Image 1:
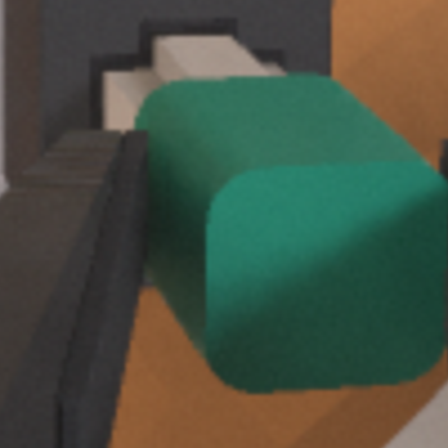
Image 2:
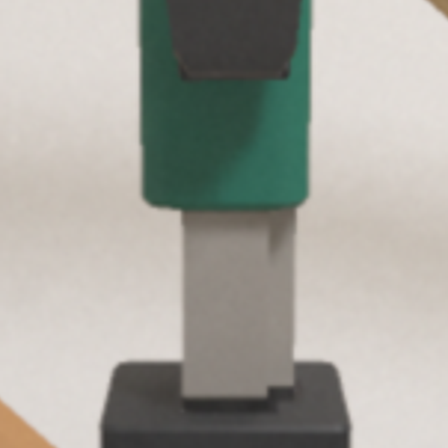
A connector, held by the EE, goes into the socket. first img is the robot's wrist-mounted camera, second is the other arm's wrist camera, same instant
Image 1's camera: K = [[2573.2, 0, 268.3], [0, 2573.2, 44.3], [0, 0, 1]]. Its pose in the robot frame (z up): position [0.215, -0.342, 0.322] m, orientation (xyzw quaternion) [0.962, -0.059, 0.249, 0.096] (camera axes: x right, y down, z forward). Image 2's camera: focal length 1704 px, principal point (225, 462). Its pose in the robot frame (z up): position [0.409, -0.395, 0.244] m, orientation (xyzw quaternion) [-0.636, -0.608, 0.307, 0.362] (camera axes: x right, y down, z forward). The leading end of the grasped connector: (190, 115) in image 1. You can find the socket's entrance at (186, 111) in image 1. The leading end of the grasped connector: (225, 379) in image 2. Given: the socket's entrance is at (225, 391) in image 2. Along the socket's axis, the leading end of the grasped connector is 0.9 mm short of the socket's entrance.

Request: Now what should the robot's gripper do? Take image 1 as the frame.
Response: It's lined up and straight, so slide it straight in.
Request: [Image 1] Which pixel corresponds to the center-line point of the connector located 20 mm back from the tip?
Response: (262, 199)
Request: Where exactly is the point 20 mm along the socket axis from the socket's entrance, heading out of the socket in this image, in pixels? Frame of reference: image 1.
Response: (258, 194)
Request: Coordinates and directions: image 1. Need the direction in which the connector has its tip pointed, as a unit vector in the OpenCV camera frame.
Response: [-0.24, -0.22, 0.94]
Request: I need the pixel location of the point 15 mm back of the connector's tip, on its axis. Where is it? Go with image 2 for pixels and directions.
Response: (225, 196)
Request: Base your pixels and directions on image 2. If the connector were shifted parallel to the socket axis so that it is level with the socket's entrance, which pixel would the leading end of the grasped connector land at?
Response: (225, 391)
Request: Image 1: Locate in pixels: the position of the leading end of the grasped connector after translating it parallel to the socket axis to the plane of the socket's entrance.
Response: (187, 112)
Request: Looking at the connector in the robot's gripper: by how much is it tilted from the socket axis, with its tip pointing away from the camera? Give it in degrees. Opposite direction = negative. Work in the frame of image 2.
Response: 0.1
